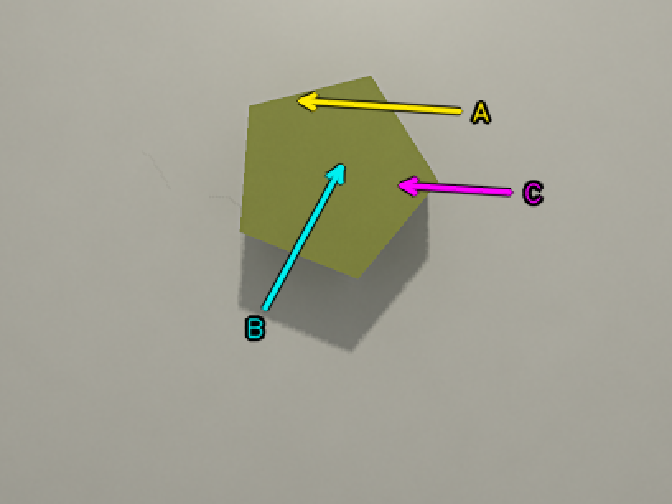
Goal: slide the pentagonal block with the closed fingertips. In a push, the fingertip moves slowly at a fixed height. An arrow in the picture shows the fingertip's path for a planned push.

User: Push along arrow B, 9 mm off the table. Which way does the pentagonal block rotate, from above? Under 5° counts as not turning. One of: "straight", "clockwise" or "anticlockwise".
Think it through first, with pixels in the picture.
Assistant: The push goes from (265, 308) to (340, 167).
In the picture, it goes mostly up.
The center of mass is at (332, 178).
The push's line passes through the center of mass.
Pushing up, through the center of mass, slides it with almost no turn.
Answer: straight
